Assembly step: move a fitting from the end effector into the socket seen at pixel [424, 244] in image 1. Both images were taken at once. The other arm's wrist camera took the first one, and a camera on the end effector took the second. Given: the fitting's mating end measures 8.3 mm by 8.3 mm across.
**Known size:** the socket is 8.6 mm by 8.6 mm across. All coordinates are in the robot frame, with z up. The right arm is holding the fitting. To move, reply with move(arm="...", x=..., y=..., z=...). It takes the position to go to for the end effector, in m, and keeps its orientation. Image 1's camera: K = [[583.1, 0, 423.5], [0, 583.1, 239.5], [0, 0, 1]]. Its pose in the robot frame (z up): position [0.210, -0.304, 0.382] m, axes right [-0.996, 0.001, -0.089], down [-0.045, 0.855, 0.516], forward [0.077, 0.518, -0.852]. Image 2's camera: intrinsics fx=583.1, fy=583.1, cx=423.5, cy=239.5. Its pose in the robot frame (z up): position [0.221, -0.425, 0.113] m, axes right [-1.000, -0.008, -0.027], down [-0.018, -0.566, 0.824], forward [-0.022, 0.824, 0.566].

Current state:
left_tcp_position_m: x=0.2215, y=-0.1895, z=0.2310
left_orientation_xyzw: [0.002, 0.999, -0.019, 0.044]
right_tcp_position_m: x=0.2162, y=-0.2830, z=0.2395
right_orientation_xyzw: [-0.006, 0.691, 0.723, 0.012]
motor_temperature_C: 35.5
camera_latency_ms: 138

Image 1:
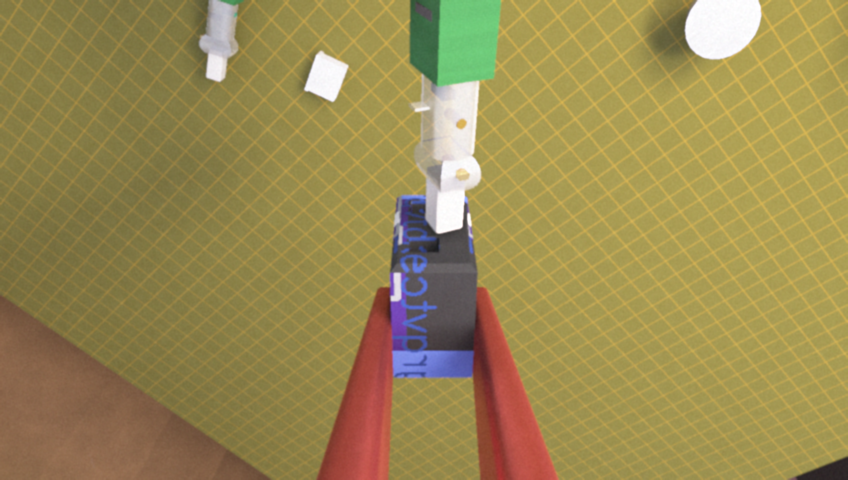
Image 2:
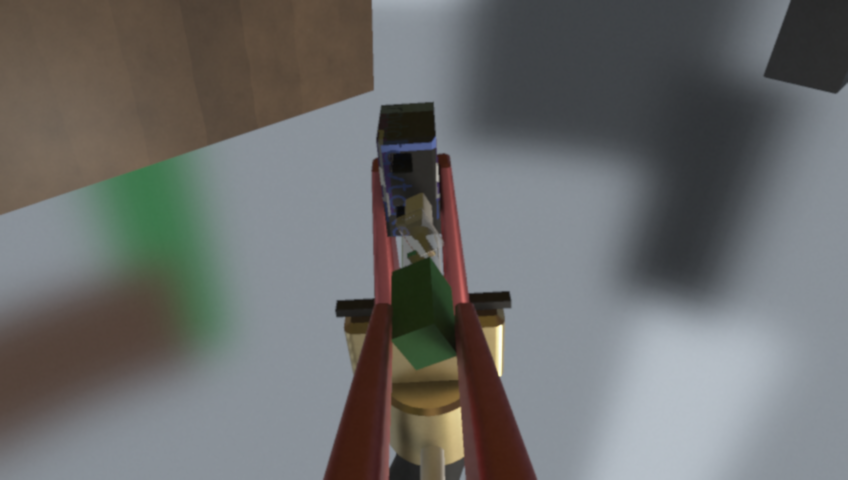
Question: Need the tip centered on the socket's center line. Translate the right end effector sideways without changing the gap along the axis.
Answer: move(arm="right", x=0.2212, y=-0.2831, z=0.2469)
